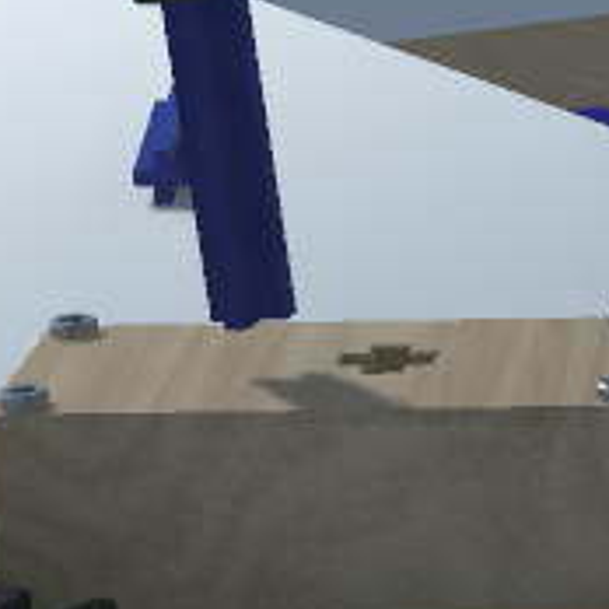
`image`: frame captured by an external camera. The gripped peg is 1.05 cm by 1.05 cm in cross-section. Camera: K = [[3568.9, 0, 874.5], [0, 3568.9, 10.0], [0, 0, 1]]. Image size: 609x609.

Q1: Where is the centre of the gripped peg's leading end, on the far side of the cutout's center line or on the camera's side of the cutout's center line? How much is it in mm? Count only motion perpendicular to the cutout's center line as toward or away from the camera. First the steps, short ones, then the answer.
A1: Tip at x=254, y=317, cutout at x=388, y=358
Gap along the axis ≈ 6.8 mm
Pushed straight in, it lands at x=256, y=368
Its miss has a component of 2.4 px towards the camera
Scale that way ≈ 2.21 px/mm
Offset = 2.4 / 2.21 = 1.1 mm
Answer: 1.1 mm to the camera's side

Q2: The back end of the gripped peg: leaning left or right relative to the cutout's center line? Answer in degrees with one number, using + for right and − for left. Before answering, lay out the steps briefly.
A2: Tip at x=254, y=317
30 mm back along its center line: x=218, y=88
If it were straight, that would be at x=244, y=86
The difference has a component of 25.8 px left
At about 8.11 px/mm, that's 25.8 / 8.11 = 3.2 mm
Its back end leans asin(3.2 / 30) = 6° that way, so its tip points right
Answer: -6

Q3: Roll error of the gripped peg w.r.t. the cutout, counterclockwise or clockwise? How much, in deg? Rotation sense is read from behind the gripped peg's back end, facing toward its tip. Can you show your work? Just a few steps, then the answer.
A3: Across its tip, its midline runs from x=216, y=318 to x=291, y=315
Matched to the cutout, that would run from x=213, y=321 to x=295, y=312
So it's rolled about 16° clockwise
Answer: 16° clockwise

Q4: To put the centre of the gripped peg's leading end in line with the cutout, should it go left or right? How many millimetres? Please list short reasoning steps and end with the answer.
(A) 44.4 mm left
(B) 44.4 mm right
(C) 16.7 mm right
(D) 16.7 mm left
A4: Tip at x=254, y=317, cutout at x=388, y=358
Gap along the axis ≈ 6.8 mm
Pushed straight in, it lands at x=256, y=368
Its miss has a component of 132.1 px left
Scale that way ≈ 7.92 px/mm
Offset = 132.1 / 7.92 = 16.7 mm
Answer: C
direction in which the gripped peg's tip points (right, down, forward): [0.11, 0.97, 0.21]
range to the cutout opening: 46.5 cm
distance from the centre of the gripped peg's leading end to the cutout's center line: 16.7 mm
